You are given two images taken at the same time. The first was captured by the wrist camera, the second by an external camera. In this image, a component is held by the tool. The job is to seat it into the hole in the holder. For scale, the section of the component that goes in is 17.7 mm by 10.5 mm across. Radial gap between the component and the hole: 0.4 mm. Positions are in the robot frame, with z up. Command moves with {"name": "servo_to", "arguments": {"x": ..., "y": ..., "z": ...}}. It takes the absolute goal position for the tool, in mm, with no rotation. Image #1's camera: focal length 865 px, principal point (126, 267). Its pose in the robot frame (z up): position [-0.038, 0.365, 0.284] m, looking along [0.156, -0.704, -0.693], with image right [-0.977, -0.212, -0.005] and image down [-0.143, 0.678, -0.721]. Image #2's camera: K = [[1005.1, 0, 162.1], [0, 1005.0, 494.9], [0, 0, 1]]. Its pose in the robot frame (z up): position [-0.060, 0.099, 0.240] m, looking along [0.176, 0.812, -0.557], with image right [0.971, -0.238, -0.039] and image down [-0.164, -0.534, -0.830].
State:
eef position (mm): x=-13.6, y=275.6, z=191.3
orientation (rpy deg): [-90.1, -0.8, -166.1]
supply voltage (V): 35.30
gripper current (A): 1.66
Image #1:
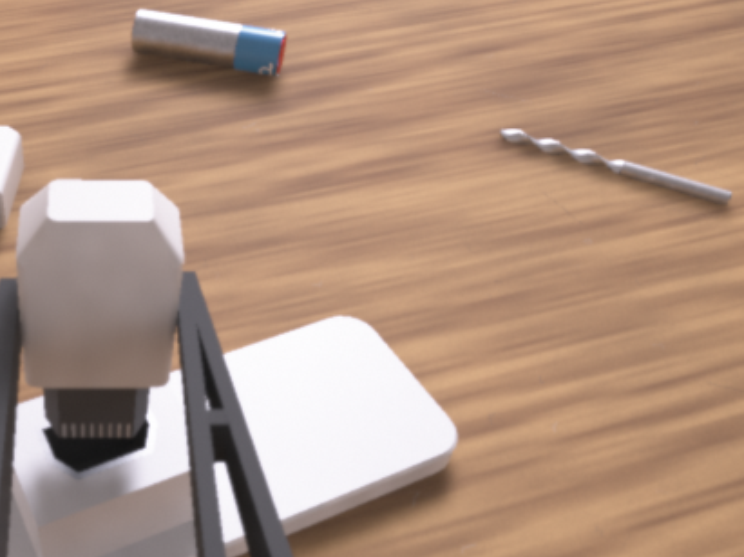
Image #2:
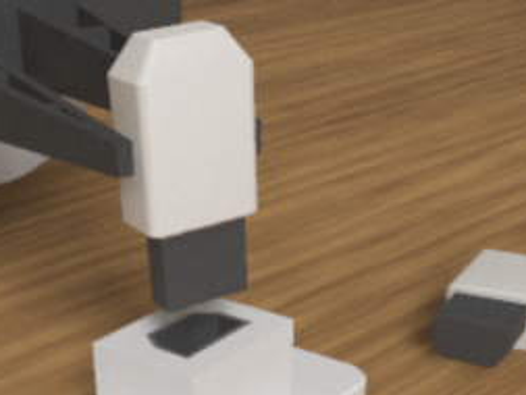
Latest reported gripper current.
1.66 A

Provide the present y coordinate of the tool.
275.6 mm

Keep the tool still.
{"name": "servo_to", "arguments": {"x": -13.6, "y": 275.6, "z": 191.3}}
